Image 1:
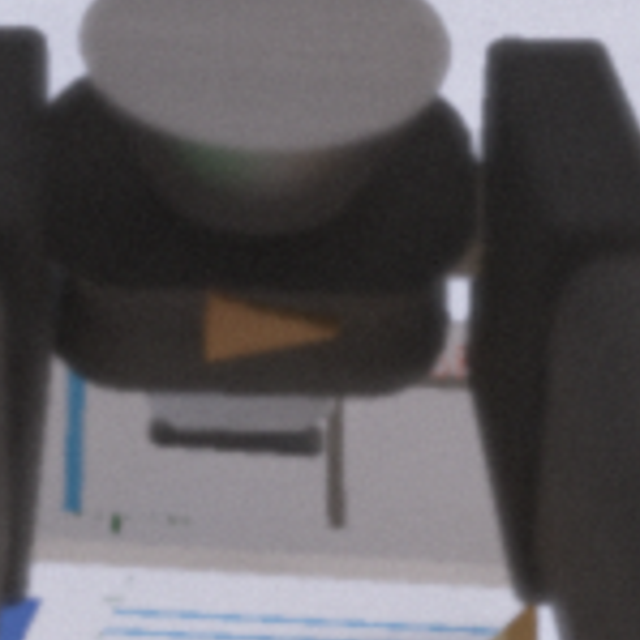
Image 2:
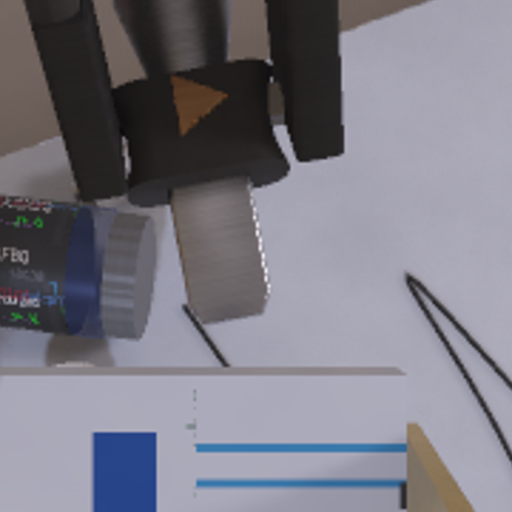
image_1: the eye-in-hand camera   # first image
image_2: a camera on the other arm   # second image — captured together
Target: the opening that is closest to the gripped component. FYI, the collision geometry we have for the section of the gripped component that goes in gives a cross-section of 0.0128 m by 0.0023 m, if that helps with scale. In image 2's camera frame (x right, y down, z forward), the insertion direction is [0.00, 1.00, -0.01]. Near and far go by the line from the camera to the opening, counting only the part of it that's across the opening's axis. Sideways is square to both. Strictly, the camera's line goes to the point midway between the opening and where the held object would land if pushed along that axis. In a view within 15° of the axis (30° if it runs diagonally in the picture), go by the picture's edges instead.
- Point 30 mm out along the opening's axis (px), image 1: (337, 264)
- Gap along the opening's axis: 0.79 cm

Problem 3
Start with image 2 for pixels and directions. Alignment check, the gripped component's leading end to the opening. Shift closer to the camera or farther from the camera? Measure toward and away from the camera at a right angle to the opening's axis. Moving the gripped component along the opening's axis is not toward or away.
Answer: Farther

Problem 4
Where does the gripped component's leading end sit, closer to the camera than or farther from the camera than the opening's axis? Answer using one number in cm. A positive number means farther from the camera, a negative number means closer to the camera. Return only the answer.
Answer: -0.19
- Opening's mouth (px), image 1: (237, 434)
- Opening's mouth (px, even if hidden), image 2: (243, 372)
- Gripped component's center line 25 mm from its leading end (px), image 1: (250, 263)
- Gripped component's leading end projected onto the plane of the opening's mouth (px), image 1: (216, 457)
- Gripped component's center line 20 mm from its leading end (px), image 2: (209, 191)
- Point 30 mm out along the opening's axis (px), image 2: (243, 178)
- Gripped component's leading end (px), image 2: (233, 319)

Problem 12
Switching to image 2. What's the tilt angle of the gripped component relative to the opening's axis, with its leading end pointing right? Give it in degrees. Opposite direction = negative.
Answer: 11

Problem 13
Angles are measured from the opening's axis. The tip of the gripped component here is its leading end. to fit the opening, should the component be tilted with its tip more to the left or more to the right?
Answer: left
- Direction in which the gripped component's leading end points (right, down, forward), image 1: [-0.11, 0.41, 0.90]
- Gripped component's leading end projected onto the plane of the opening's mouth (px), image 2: (233, 371)

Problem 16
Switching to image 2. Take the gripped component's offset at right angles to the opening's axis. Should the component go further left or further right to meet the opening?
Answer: right

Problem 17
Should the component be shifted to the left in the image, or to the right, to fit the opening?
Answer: It should be shifted to the right.
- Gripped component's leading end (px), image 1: (239, 418)

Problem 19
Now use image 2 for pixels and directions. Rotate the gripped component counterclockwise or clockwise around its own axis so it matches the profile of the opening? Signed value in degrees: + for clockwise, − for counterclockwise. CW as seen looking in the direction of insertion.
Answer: -1
